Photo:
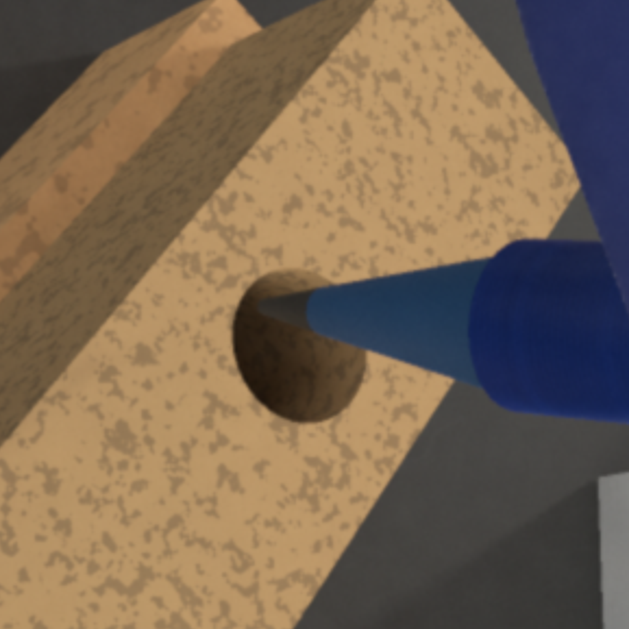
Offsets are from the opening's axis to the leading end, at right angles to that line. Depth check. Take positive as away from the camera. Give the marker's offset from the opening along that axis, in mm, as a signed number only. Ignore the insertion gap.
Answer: -6.5
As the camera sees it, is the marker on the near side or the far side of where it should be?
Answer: the near side
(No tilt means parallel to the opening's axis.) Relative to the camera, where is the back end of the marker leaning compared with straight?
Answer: Away from the camera
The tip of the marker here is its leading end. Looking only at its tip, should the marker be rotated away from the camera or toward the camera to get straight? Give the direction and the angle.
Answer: Away from the camera, 5.6°
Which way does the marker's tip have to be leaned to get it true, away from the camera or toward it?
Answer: Away
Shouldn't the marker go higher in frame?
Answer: No
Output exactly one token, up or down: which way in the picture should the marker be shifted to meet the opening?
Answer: down
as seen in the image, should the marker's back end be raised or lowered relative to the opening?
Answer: it should be raised.
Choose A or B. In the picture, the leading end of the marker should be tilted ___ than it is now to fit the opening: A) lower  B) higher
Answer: A
